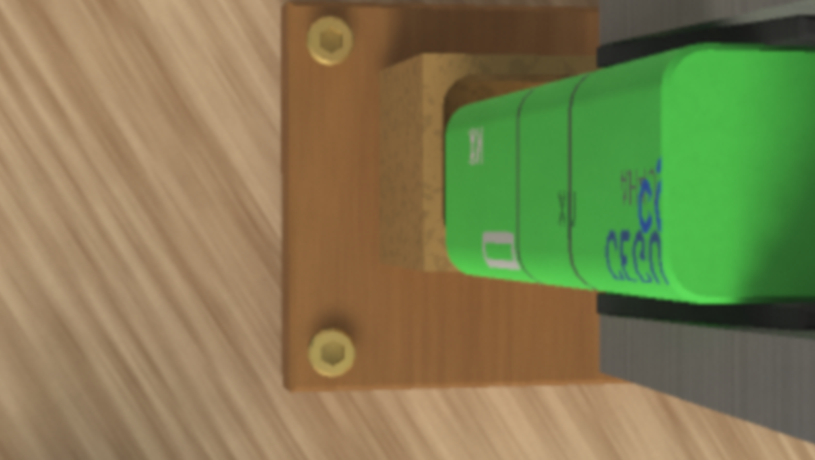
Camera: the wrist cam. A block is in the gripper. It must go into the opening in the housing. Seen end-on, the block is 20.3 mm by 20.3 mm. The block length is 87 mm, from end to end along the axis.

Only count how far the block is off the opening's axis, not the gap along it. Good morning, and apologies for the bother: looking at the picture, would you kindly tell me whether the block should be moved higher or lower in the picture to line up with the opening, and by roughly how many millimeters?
Higher, by 3.4 mm
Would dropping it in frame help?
No
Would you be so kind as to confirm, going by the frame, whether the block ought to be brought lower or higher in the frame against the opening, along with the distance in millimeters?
Higher, 3.4 mm
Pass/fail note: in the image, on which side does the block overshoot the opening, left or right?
Left
